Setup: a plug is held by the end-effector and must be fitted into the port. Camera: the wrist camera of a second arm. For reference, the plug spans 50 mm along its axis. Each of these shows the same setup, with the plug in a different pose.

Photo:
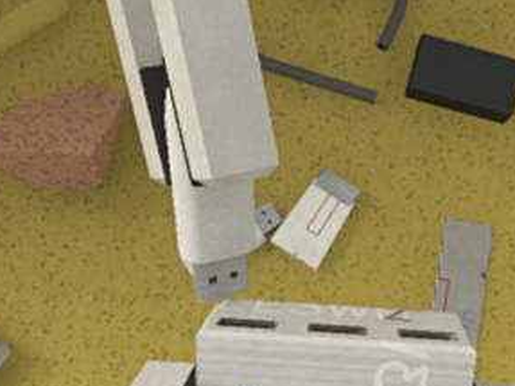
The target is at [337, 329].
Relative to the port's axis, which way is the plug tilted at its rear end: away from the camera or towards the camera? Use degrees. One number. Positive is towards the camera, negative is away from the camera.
16
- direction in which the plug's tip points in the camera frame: [-0.05, 0.85, 0.53]
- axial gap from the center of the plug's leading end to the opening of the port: 1.5 mm

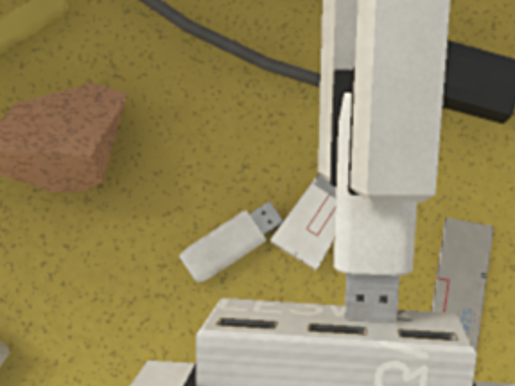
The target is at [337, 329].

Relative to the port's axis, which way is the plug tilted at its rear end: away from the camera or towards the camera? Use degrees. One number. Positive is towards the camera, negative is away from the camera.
0
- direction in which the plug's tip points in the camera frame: [-0.04, 0.96, 0.27]
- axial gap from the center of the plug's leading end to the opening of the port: 0.3 mm

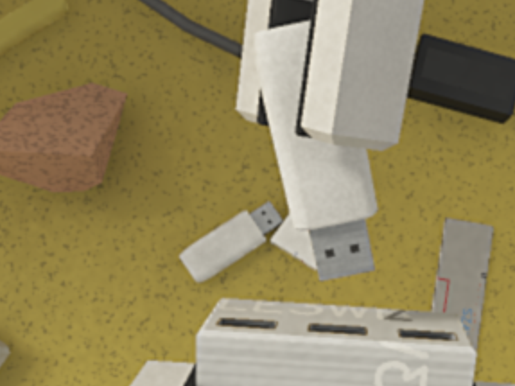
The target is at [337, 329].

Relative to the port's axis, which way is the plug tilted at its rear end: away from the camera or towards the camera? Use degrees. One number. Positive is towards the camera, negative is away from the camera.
4
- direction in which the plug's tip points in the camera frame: [0.20, 0.92, 0.33]
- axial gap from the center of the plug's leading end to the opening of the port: 13.5 mm
